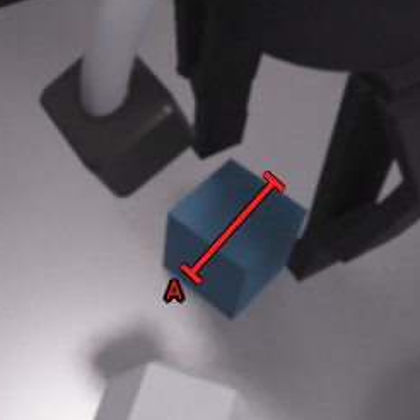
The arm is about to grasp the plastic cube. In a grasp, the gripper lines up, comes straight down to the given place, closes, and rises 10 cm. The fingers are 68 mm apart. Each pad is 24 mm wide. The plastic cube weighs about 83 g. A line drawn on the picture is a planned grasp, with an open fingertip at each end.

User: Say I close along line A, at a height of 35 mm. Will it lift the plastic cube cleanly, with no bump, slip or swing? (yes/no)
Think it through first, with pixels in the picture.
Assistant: Open fingertips: (191, 273) and (274, 181)
Way in: clear.
The fingers overlap it by 10 mm from their tips.
Width at the pads: 46 mm
Once gripped, the pads press on it head-on.
Weight: about 83 g
Center of mass: (231, 239), 1 mm horizontally from the middle of where it's gripped
The pads can hold that.
Answer: yes
